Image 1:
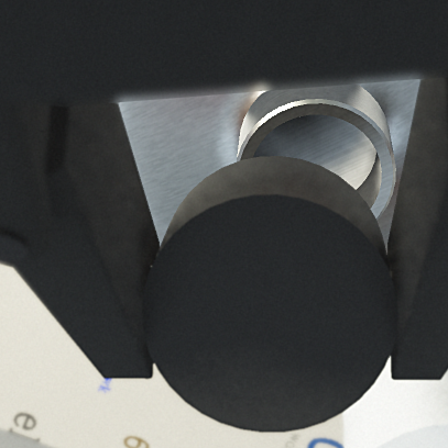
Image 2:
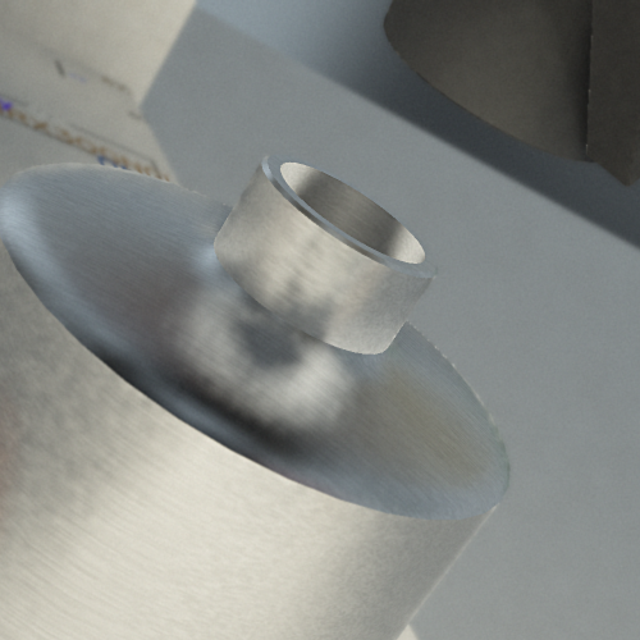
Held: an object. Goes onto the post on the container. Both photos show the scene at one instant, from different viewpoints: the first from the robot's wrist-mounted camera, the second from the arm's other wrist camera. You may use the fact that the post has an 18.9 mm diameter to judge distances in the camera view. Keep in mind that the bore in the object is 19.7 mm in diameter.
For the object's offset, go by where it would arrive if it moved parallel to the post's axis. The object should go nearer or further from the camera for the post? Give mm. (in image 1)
Nearer, 2.3 mm.
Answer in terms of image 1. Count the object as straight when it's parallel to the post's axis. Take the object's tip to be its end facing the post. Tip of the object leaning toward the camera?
No
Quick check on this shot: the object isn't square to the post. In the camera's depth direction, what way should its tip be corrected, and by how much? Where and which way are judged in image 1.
Toward the camera, 11°
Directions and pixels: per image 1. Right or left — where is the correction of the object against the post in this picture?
Right
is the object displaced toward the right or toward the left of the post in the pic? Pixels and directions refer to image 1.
toward the left
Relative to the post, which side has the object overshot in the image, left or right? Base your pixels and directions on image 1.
Left
